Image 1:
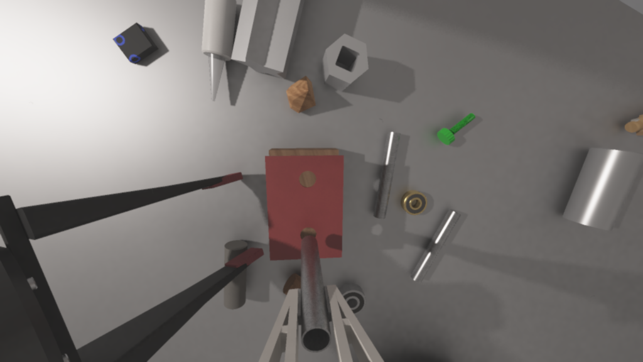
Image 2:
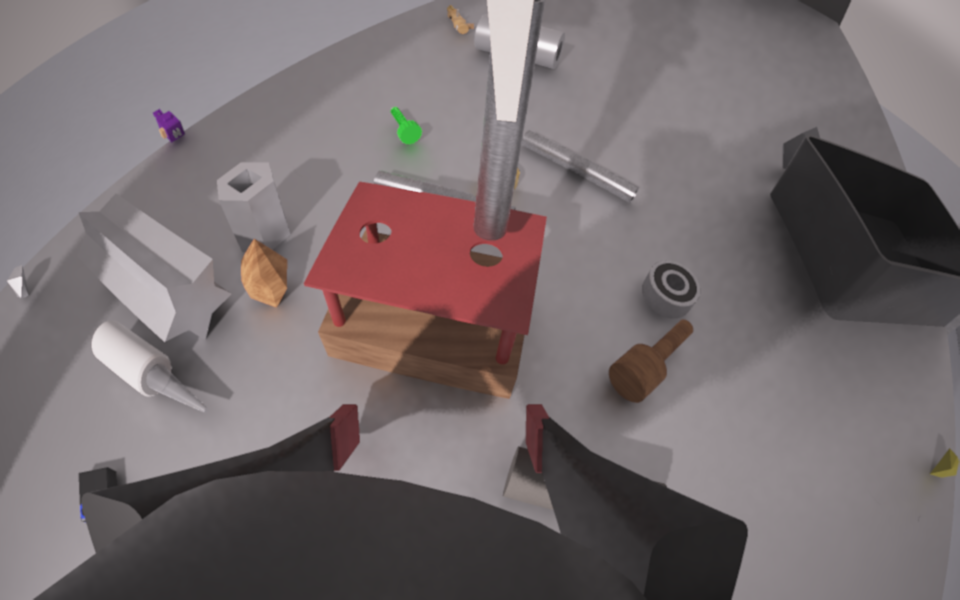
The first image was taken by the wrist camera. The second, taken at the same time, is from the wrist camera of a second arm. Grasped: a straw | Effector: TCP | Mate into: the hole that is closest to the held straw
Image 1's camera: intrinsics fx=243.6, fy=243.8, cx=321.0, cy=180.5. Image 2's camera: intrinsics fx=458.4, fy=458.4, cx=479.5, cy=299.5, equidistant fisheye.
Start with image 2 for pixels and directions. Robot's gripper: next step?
It's lined up and straight, so slide it straight in.

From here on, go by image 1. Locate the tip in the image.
(309, 243)

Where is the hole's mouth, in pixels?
(308, 234)

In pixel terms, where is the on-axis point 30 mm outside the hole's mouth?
(310, 256)

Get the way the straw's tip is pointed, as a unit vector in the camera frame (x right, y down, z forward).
[-0.08, -0.20, 0.98]

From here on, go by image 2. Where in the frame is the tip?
(490, 228)

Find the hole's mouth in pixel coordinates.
(486, 253)

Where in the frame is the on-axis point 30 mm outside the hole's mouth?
(495, 188)

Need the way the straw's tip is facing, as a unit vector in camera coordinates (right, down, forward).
[-0.07, 0.57, 0.82]

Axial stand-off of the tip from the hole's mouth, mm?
12.6 mm

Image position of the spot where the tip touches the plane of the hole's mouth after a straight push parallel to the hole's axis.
(486, 253)

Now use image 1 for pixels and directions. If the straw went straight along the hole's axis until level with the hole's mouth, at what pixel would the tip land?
(308, 235)
